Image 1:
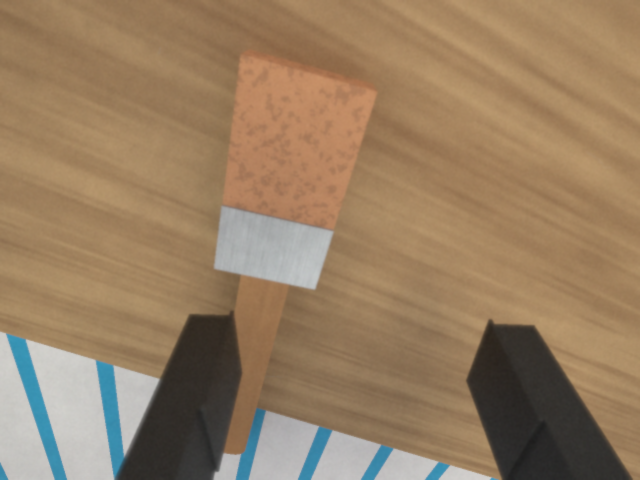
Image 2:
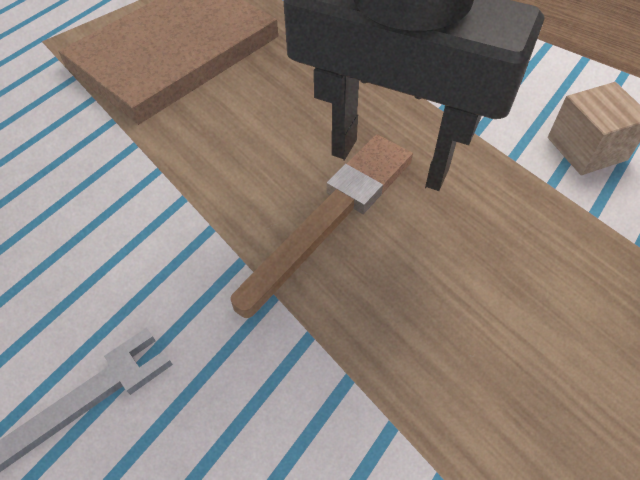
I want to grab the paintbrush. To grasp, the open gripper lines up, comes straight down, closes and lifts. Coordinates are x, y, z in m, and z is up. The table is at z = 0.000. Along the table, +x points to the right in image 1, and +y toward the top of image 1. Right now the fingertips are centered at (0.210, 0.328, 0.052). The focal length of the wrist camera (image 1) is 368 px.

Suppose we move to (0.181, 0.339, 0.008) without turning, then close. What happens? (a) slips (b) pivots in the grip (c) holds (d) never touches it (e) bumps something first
c

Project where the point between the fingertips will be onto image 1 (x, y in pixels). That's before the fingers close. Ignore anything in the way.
(266, 225)

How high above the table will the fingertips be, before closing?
0.008 m
